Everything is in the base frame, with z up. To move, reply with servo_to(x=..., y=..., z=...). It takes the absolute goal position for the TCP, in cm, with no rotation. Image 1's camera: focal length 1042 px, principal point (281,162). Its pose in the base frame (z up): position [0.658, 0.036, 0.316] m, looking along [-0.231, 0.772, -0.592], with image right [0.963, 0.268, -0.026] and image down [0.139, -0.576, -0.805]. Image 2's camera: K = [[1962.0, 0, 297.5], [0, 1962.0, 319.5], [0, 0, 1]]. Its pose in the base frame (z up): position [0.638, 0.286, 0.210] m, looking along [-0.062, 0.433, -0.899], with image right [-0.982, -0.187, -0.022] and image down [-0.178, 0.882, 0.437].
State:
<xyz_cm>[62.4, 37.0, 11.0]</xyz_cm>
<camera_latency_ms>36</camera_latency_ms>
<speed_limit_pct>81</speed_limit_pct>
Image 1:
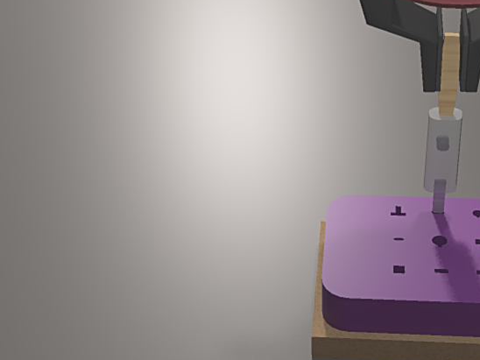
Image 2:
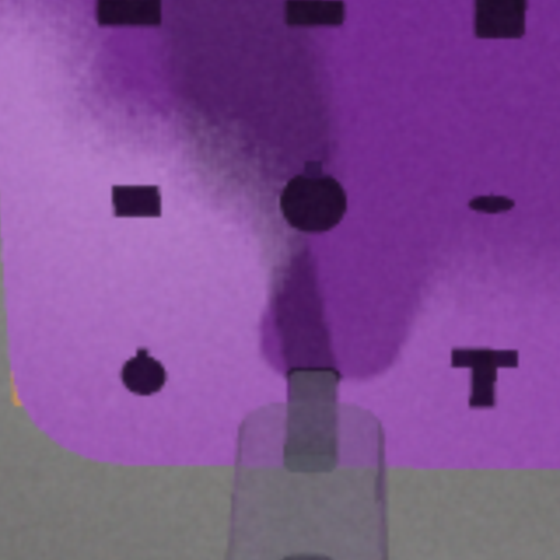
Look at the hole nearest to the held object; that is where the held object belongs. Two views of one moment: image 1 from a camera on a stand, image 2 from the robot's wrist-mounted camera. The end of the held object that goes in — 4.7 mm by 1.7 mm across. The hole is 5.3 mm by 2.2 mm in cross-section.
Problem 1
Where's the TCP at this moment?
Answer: [62.4, 37.0, 11.0]
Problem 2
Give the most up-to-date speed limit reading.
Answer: 81%
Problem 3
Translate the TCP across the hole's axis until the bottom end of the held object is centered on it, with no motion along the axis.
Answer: servo_to(x=62.4, y=37.0, z=11.0)
